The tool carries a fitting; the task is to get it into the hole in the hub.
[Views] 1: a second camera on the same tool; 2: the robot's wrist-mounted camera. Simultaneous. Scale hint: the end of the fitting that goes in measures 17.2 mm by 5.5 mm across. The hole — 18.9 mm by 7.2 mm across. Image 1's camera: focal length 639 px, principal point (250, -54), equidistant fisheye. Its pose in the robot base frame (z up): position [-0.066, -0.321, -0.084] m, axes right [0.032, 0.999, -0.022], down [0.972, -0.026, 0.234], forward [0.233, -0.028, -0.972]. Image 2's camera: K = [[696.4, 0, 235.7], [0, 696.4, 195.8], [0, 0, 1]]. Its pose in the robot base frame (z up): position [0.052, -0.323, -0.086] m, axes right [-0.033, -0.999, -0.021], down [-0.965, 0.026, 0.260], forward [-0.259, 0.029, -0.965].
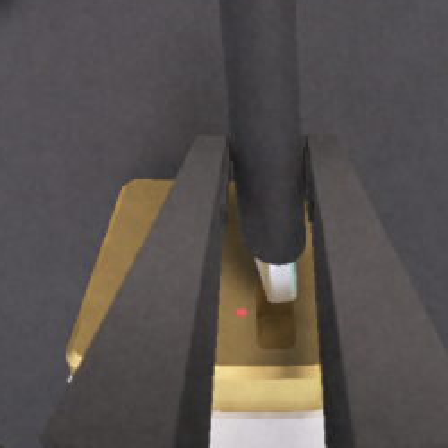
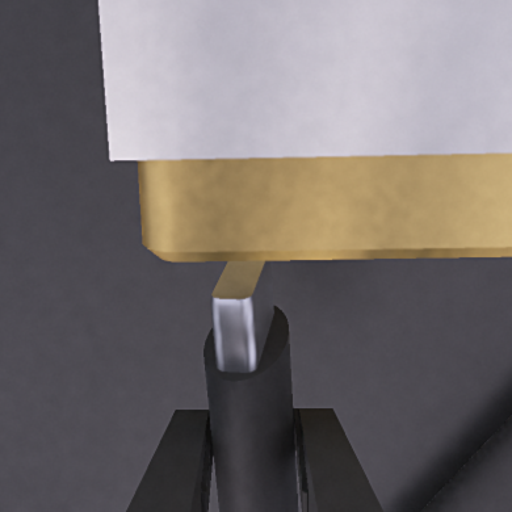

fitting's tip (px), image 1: (274, 275)
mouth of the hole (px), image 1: (275, 313)
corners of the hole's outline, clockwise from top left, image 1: (256, 280), (293, 280), (296, 349), (255, 349)
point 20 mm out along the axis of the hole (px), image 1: (274, 235)
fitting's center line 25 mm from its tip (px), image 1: (267, 160)
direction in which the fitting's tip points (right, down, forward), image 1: [0.07, 0.99, 0.16]
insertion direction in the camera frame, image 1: [0.02, 0.97, 0.23]
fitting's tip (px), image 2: (242, 270)
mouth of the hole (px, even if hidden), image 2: (240, 224)
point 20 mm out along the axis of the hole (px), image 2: (243, 365)
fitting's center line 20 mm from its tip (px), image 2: (251, 395)
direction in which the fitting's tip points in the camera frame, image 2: [-0.07, -0.94, -0.33]
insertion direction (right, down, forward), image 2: [-0.02, -0.97, -0.26]
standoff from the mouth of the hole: 8 mm
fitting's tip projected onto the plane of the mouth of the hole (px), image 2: (240, 217)
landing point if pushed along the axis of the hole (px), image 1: (275, 302)
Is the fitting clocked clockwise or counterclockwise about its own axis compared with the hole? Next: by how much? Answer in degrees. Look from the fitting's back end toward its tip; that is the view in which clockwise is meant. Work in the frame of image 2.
11 degrees counterclockwise
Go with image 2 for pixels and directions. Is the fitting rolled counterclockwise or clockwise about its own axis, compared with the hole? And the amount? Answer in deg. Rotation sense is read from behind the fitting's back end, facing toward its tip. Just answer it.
11 degrees counterclockwise
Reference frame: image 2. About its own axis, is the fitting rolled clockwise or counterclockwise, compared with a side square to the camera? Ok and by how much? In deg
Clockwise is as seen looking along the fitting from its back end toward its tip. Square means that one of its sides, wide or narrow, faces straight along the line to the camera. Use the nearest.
13 degrees counterclockwise
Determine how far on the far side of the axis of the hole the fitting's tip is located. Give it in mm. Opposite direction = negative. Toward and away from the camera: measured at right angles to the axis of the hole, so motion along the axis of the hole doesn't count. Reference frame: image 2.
3
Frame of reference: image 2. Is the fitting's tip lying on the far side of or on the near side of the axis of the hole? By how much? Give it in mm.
3 mm to the far side
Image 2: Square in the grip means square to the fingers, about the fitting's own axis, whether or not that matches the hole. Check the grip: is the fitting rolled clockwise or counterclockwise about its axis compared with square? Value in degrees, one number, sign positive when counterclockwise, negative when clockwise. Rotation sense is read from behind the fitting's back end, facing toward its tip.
11
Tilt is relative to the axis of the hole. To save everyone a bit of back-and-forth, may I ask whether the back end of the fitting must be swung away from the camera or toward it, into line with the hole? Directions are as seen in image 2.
Toward
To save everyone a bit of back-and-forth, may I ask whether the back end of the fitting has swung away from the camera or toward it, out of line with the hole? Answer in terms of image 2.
Away
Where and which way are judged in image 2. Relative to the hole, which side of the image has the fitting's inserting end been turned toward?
Left
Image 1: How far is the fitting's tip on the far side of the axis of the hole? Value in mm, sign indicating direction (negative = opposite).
3
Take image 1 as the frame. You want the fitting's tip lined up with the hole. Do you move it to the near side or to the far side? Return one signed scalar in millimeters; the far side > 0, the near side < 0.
-3
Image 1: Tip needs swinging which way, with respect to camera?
Away from the camera.
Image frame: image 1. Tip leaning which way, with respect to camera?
Toward the camera.
